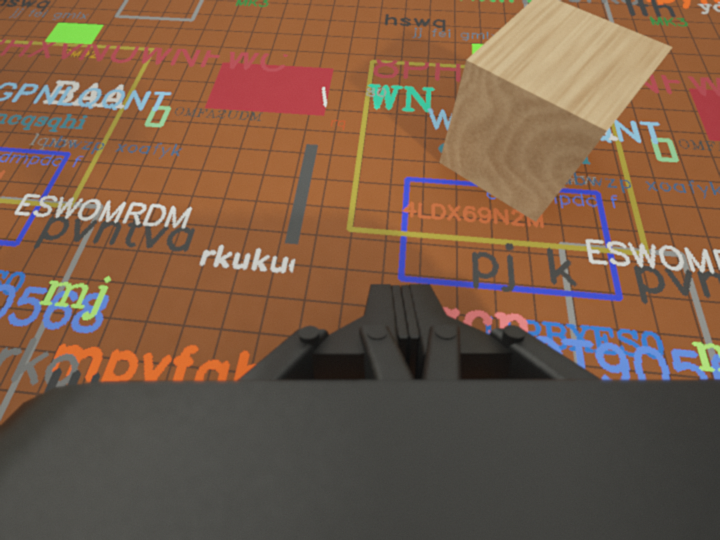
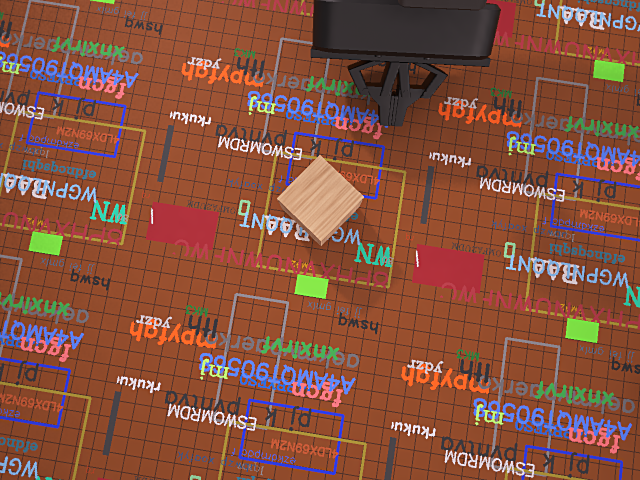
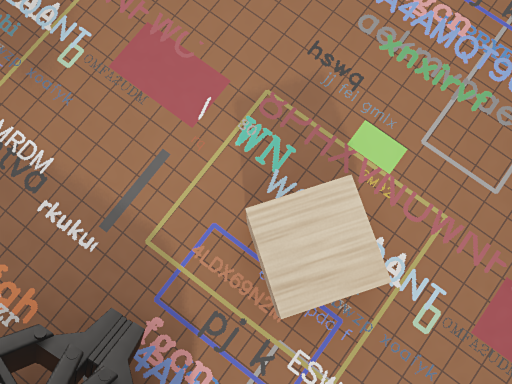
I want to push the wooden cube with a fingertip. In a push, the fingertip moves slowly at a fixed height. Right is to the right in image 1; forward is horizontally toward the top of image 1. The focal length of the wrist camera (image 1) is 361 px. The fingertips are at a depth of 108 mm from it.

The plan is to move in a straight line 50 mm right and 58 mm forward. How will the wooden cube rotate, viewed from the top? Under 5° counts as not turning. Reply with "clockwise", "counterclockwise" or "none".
counterclockwise

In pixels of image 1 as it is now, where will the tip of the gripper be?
(528, 155)

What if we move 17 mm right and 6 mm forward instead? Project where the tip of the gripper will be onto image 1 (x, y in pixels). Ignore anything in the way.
(454, 289)
